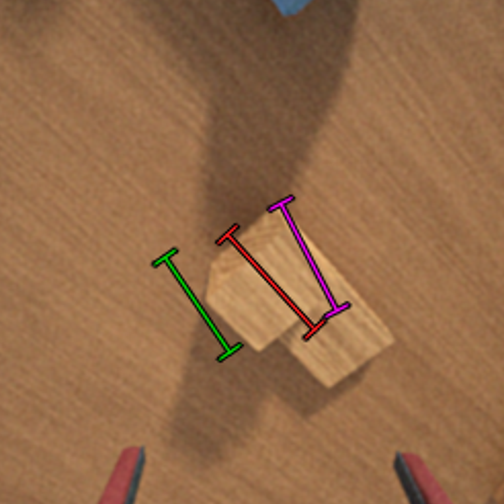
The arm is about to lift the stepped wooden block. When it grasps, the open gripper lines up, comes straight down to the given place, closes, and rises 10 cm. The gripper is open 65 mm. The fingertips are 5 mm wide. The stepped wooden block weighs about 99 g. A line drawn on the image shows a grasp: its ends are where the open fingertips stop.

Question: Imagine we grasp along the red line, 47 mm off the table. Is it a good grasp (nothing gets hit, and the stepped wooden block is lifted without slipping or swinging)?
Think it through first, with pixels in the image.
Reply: Open fingertips: (227, 234) and (314, 329)
Way in: clear.
The fingers overlap it by 13 mm from their tips.
Width at the pads: 36 mm
Once gripped, the pads press on it head-on.
Weight: about 99 g
Center of mass: (289, 292), 17 mm horizontally from the middle of where it's gripped
The pads can hold that.
Answer: Yes
